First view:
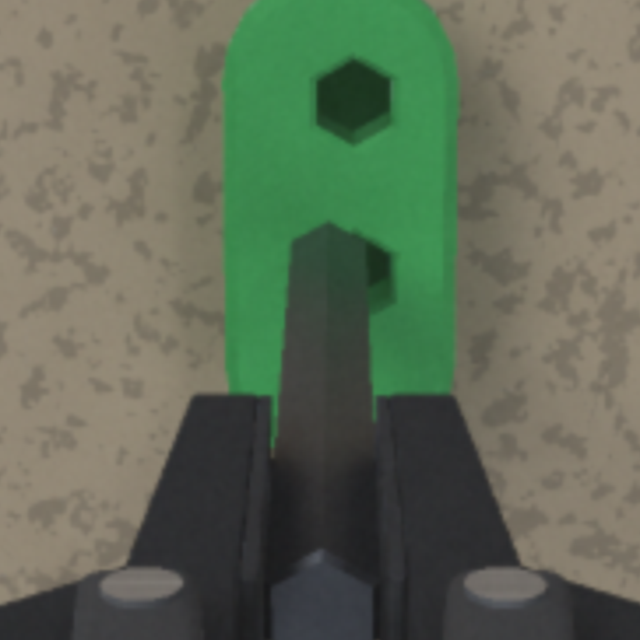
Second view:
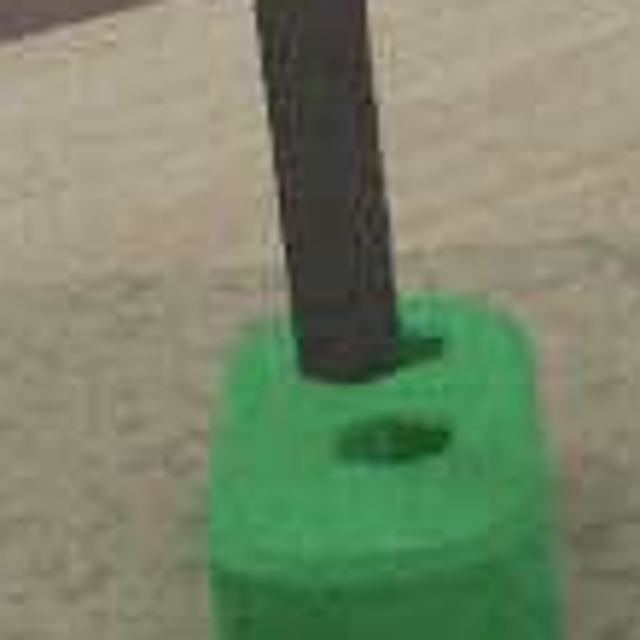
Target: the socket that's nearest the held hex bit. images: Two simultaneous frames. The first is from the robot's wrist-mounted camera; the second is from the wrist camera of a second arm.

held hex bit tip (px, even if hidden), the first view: (328, 260)
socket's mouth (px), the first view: (353, 277)
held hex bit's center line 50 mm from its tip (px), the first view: (325, 438)
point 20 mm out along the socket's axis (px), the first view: (355, 323)
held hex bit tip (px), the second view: (351, 365)
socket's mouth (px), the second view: (395, 438)
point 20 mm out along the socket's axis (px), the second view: (368, 186)
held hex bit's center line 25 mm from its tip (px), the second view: (316, 53)
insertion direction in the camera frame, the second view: [0.07, 0.93, 0.35]
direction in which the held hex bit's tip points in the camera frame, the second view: [0.07, 0.91, 0.42]
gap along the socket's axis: 5.0 mm
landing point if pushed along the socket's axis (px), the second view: (358, 426)
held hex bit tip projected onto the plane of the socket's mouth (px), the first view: (328, 250)
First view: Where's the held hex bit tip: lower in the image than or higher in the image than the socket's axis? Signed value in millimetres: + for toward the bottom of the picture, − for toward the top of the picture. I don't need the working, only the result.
-3.0
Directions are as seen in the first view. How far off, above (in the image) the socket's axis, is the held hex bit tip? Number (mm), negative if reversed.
+3.0
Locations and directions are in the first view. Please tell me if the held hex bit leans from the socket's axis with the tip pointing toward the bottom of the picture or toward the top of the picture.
up
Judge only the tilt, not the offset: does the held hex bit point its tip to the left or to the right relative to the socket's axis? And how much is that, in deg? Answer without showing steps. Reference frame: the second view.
0°
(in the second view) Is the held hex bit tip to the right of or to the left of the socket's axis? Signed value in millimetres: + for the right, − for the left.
-2.6
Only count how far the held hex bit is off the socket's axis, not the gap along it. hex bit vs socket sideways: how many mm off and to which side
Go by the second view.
2.6 mm, left
